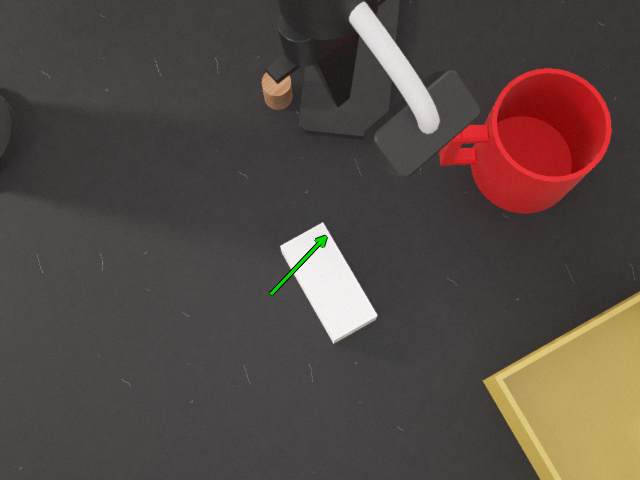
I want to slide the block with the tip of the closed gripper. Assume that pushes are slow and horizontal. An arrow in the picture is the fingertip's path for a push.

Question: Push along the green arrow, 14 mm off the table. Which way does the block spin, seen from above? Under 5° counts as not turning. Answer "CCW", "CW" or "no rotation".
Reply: CW
